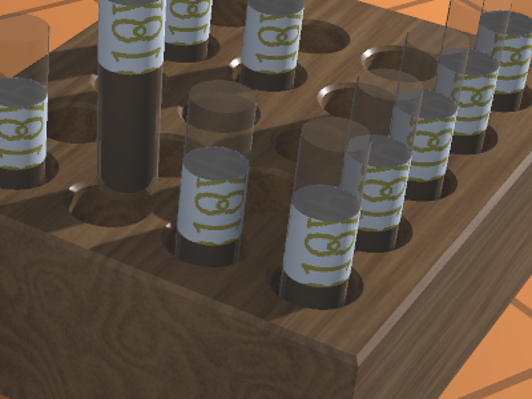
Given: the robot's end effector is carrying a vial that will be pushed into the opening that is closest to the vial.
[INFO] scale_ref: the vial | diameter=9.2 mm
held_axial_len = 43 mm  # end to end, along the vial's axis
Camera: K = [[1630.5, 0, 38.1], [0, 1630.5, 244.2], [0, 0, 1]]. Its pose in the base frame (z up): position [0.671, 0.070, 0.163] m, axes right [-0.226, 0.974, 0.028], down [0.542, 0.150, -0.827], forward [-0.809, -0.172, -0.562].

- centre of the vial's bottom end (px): (126, 184)
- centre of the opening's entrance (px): (108, 201)
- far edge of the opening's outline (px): (110, 180)
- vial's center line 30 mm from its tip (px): (132, 3)
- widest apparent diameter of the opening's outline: 81 px
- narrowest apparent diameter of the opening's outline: 44 px
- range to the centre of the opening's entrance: 24.2 cm
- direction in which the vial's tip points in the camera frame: [0.01, 0.81, 0.59]
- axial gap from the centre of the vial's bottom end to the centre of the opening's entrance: 1.6 mm
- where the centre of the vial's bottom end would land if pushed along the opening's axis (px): (126, 193)

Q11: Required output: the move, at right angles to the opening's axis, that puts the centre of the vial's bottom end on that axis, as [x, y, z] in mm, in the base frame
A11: [3.0, -2.1, 0.0]

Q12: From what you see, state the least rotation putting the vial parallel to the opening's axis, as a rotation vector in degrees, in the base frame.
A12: [-2, -2, 0]

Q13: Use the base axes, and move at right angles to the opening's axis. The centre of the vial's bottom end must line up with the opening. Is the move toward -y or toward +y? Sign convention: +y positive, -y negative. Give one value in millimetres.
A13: -2.1

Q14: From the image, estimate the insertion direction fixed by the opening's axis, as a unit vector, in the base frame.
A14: [0.00, 0.00, -1.00]

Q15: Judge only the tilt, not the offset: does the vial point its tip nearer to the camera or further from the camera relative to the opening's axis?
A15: further

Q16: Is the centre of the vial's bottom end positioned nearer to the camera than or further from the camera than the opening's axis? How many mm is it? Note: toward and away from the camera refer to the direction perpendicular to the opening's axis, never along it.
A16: further, 2.7 mm

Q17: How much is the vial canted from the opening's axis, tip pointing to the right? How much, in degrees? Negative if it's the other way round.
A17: +2

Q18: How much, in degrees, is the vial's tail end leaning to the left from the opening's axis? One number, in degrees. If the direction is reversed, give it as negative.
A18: +2
